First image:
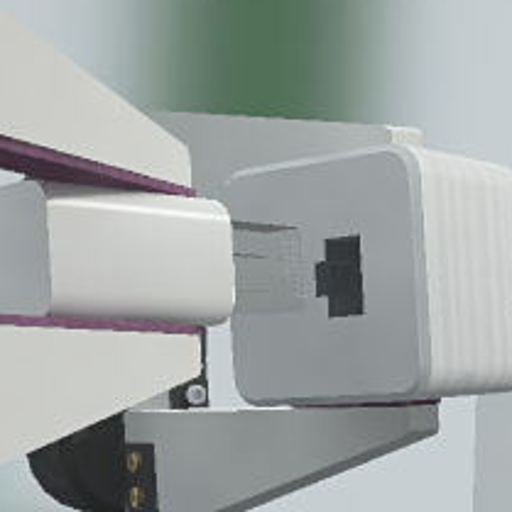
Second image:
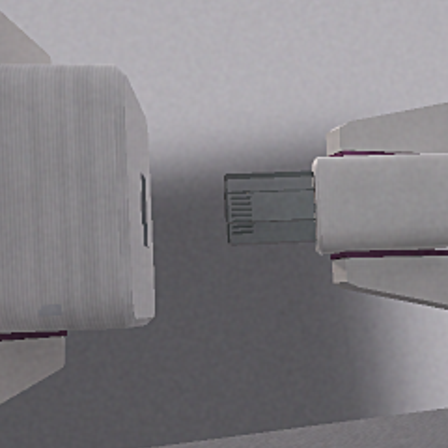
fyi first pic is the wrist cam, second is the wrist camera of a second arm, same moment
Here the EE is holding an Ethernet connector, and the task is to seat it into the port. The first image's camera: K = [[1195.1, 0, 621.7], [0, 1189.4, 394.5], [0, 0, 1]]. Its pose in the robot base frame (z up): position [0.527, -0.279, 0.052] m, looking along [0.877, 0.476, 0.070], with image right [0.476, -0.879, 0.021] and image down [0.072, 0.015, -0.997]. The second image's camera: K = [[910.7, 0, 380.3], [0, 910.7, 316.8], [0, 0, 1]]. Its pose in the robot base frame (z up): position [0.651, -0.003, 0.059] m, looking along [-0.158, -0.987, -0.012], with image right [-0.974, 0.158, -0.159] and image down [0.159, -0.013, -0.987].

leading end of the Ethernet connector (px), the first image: (287, 272)
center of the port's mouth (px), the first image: (344, 276)
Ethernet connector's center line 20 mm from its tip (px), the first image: (163, 264)
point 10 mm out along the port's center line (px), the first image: (296, 273)
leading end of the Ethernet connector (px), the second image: (227, 210)
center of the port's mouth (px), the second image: (144, 211)
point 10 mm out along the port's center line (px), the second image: (205, 209)
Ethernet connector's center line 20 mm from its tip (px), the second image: (344, 206)
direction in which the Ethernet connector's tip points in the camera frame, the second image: [-0.99, 0.05, -0.09]
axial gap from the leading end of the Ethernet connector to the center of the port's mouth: 13.6 mm
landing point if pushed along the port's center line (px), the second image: (145, 212)
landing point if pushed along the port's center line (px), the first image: (353, 276)

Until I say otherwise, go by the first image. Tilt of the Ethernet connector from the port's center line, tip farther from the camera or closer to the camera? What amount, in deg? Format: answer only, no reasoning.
4° closer

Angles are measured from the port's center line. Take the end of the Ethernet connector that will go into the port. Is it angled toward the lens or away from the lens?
Toward the lens

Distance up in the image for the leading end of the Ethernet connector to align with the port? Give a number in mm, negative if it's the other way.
-0.2

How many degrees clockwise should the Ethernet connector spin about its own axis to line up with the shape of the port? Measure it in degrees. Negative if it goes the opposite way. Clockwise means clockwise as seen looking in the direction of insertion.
0

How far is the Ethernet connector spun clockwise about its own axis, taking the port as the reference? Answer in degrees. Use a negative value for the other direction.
0

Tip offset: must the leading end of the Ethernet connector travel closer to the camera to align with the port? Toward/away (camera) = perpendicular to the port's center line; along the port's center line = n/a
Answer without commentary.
no
